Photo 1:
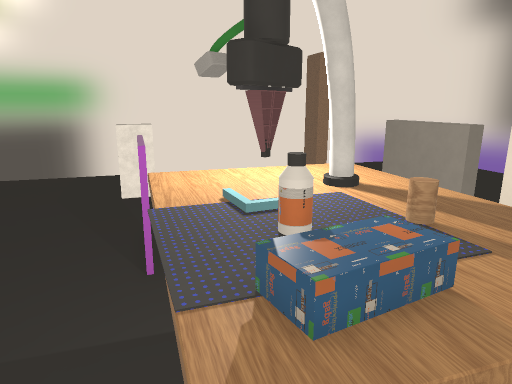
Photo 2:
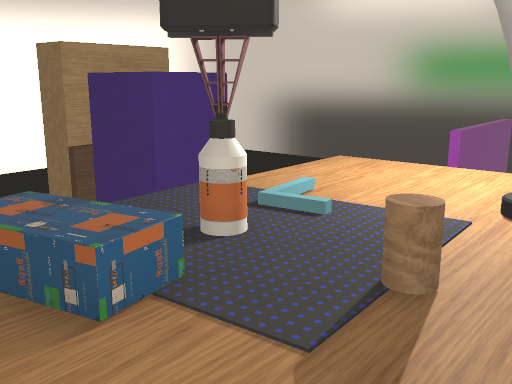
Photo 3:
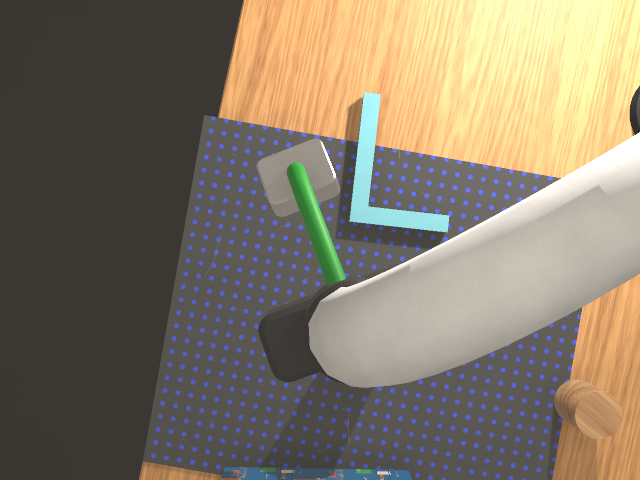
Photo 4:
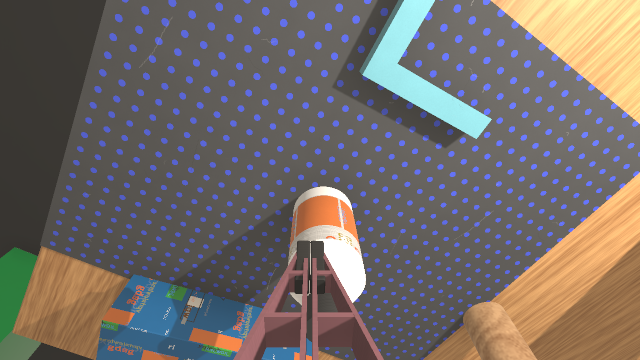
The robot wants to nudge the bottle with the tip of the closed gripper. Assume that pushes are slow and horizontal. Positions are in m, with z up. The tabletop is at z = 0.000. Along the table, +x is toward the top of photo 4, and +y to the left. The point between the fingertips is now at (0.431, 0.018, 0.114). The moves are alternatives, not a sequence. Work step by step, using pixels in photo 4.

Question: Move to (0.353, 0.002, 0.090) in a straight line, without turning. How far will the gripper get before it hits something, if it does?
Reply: Path of the gripper's tip: (310, 247) to (335, 315)
Height above the table: 0.114 m to 0.090 m
After 0.034 m, a finger hits the bottle at (331, 312).
Answer: About 0.034 m

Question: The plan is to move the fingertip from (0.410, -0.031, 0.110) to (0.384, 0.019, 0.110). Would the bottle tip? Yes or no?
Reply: Center of mass: (324, 249)
Path: (397, 272) to (310, 306)
The push is 0.110 m up, and the edge of the base is 0.026 m past the center of mass.
Tipping takes table friction over about 0.2, and most tables have more.
Answer: Yes

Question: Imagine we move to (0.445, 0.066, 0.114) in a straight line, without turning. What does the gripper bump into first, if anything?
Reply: Path of the gripper's tip: (310, 247) to (212, 225)
Height above the table: 0.114 m to 0.114 m
Nothing is in the way.
Answer: Nothing
